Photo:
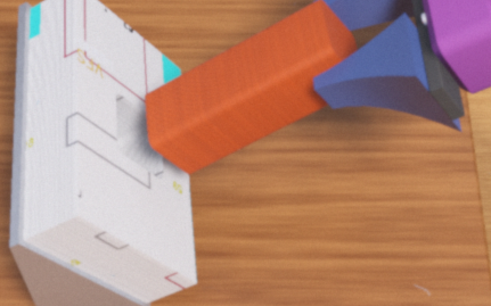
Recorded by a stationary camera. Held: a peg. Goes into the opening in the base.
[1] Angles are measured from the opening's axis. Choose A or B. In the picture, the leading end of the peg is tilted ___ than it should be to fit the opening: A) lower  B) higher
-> A
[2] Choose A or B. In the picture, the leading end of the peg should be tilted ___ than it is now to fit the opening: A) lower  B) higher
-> B
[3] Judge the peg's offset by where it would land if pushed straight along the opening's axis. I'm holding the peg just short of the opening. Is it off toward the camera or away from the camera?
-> It's off away from the camera.
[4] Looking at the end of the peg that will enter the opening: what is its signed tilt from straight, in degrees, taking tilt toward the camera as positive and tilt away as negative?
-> 2°
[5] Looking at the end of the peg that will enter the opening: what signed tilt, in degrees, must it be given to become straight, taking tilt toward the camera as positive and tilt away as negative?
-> -2°
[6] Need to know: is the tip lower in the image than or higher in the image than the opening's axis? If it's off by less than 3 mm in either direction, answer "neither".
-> lower
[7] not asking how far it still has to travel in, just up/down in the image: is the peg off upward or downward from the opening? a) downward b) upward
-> a
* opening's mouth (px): x=139, y=136
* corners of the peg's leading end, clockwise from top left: x=144, y=90, x=185, y=123, x=192, y=177, x=149, y=145
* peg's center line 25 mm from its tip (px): x=212, y=111
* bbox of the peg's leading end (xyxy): [144, 90, 192, 177]
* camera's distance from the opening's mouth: 46.2 cm
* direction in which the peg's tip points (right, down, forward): [-0.85, 0.41, 0.33]
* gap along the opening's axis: 11.2 mm
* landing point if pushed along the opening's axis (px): x=148, y=143
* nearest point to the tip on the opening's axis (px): x=159, y=127
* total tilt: 3 degrees
